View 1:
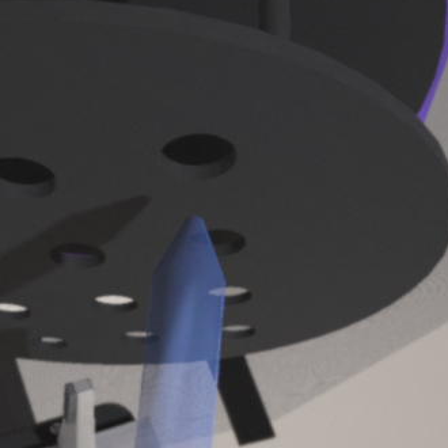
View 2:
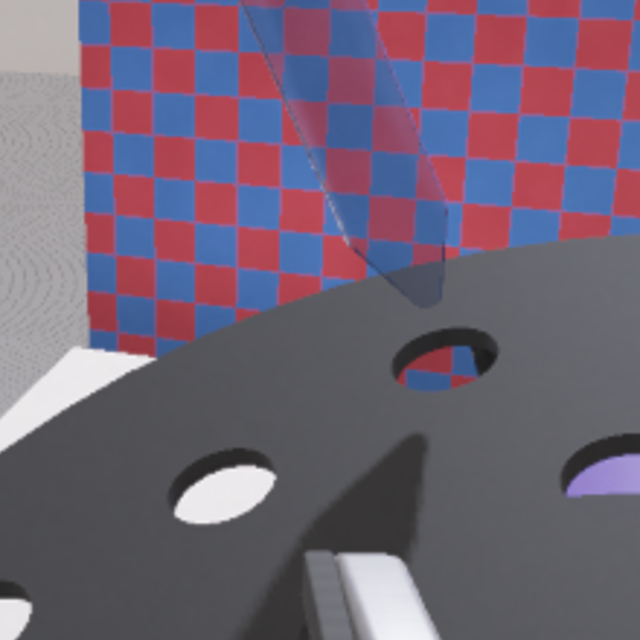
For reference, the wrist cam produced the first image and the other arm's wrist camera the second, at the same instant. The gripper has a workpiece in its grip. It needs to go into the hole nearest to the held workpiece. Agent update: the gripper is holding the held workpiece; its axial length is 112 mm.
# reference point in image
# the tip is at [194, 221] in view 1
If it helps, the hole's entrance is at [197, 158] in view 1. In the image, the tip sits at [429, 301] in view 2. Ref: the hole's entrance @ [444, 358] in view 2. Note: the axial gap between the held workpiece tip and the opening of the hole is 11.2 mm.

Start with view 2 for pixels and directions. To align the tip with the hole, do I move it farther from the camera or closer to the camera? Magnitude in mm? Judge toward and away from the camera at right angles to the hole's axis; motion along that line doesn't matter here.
2.7 mm farther

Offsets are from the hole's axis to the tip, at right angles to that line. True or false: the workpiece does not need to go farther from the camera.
False

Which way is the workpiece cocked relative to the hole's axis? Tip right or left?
Right

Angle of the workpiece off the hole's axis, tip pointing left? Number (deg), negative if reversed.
-6

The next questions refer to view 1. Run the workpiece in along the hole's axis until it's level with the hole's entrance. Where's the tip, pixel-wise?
[193, 166]

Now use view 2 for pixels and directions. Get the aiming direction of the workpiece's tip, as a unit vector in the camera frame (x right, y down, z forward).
[0.43, 0.83, 0.36]

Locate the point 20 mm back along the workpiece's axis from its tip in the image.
[375, 174]

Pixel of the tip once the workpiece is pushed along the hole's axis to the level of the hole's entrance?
[448, 368]

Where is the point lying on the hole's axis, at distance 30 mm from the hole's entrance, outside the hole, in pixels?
[391, 171]

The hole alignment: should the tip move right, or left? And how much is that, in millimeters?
0.2 mm left

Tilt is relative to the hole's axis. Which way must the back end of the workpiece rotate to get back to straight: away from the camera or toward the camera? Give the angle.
Toward the camera, 3°

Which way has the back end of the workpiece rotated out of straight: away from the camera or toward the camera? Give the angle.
Away from the camera, 3°

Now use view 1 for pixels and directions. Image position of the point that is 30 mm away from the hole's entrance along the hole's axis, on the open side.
[198, 310]

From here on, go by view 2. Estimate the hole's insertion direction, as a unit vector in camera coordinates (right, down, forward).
[0.32, 0.84, 0.43]

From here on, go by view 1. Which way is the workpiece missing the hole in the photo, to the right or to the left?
It's missing it to the left.

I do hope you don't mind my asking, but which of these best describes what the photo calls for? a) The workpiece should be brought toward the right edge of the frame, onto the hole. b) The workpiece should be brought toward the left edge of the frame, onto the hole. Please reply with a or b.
a

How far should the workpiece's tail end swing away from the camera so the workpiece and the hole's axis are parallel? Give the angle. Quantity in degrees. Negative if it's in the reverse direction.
5

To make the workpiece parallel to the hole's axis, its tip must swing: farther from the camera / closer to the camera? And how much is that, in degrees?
5 degrees closer
